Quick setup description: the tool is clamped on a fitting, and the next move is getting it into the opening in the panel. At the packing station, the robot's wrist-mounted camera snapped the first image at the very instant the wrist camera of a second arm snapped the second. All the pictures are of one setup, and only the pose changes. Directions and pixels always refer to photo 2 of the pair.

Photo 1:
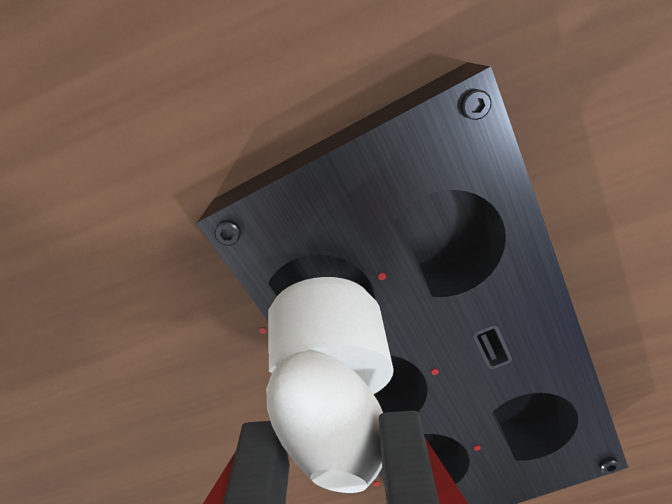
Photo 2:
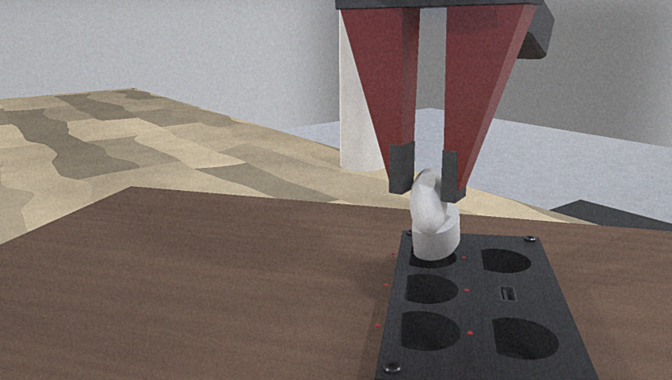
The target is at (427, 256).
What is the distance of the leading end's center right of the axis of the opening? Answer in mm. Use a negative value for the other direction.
1.9

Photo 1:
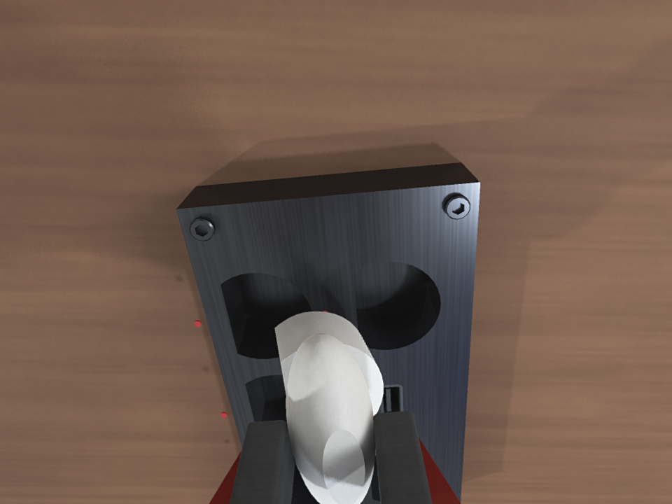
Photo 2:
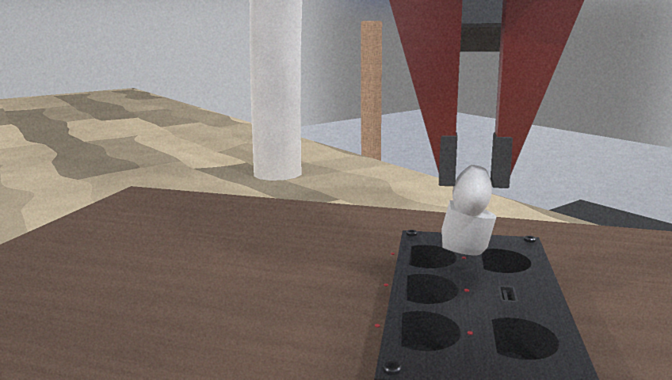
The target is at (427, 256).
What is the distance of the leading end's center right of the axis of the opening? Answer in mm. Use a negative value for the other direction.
14.0

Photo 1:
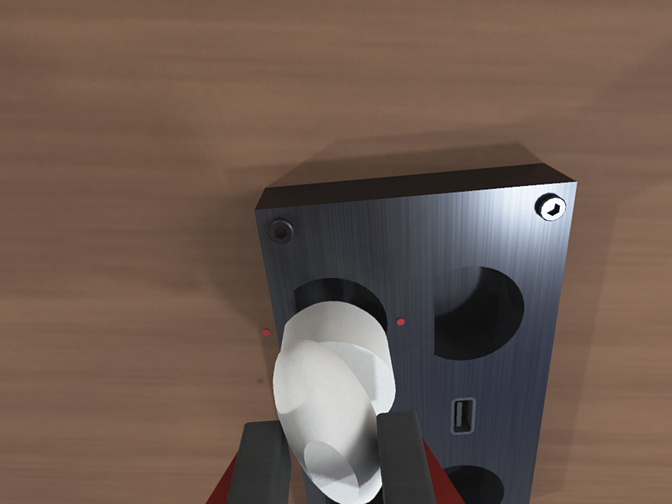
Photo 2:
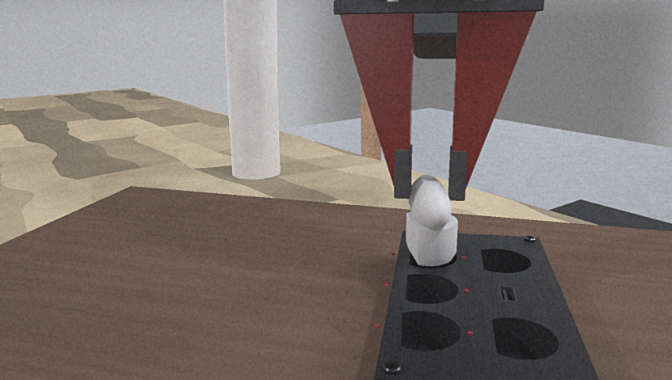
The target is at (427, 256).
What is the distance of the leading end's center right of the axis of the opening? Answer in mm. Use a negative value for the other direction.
-0.1

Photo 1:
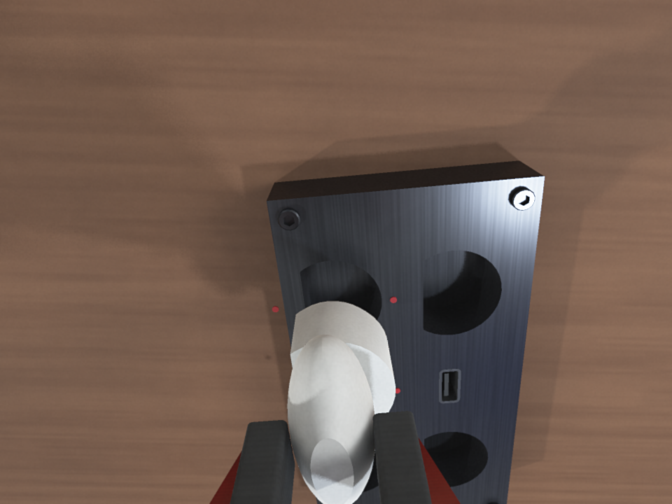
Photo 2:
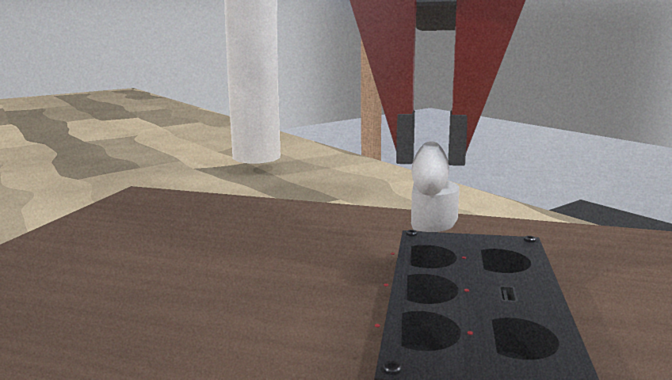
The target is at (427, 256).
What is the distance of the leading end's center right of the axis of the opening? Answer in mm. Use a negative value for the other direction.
0.0

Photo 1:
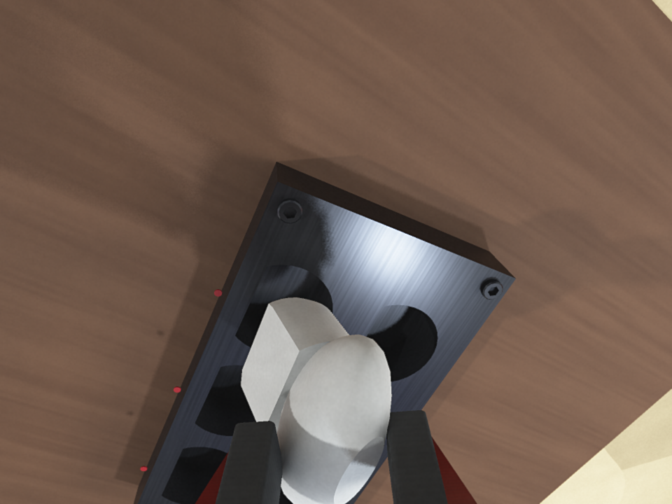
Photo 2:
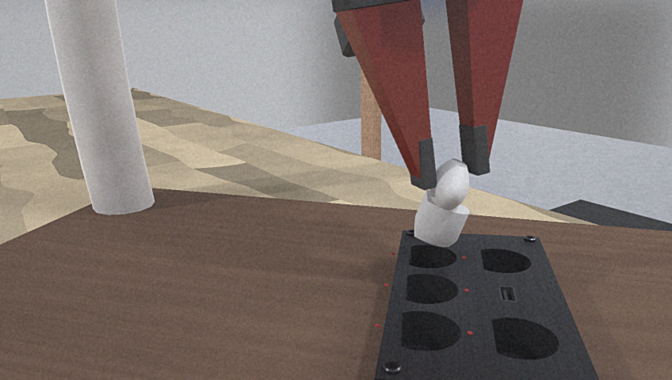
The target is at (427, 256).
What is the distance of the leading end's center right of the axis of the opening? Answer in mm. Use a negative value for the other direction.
-0.2
